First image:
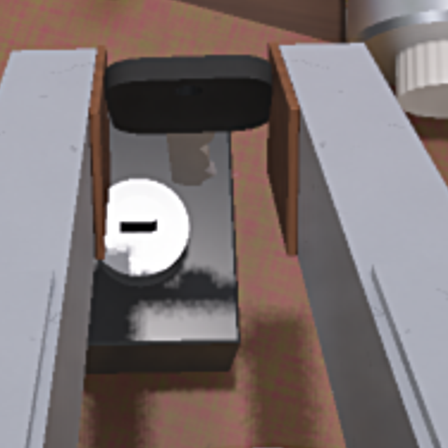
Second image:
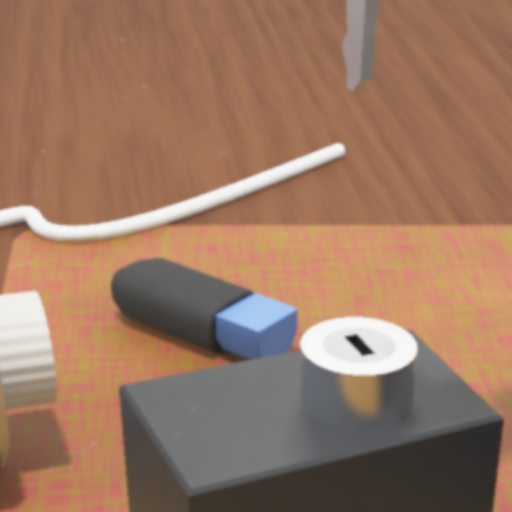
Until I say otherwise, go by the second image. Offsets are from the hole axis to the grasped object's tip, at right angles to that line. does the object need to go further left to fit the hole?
no

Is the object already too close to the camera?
No
